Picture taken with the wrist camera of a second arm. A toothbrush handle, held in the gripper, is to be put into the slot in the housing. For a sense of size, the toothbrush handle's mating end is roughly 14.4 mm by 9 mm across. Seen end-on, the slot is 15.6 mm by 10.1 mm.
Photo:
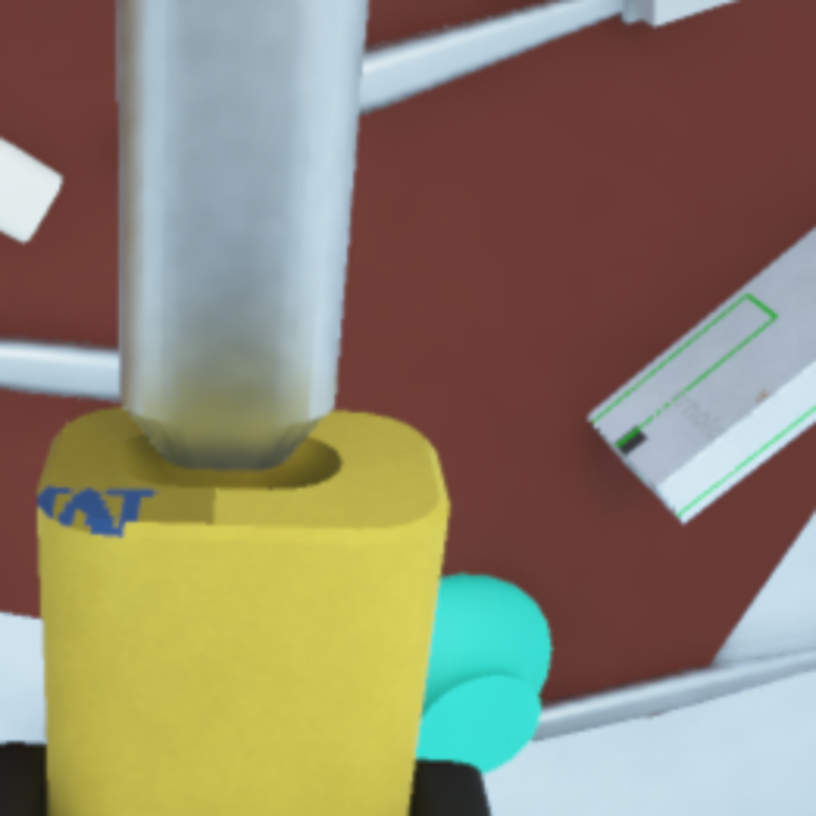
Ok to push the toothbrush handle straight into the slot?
Yes. It's lined up and straight, so guide it straight in.
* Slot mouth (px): [227, 458]
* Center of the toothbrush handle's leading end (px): [224, 453]
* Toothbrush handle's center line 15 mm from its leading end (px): [233, 229]
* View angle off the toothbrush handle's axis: 67 degrees

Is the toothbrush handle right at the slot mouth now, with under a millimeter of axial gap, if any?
Yes
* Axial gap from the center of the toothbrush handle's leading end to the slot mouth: 0 mm
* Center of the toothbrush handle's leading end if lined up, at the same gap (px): [228, 455]
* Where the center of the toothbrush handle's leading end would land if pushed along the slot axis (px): [224, 456]
